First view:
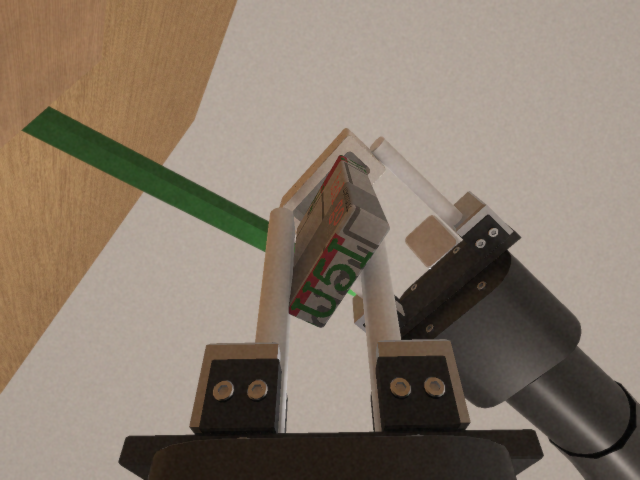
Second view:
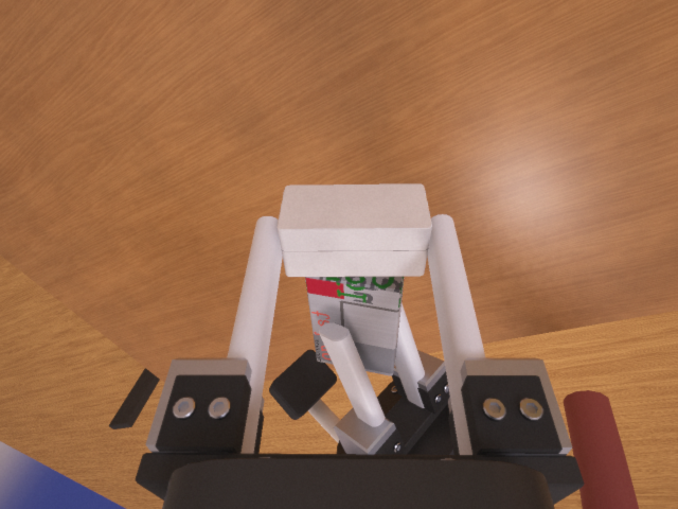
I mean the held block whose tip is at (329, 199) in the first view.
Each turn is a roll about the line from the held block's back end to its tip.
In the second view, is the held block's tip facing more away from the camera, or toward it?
Toward
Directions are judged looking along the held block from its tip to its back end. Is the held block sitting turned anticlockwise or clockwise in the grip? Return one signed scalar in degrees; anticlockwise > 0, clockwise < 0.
30
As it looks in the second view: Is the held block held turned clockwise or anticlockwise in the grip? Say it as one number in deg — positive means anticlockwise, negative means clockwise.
30
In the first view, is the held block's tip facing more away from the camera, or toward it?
Away
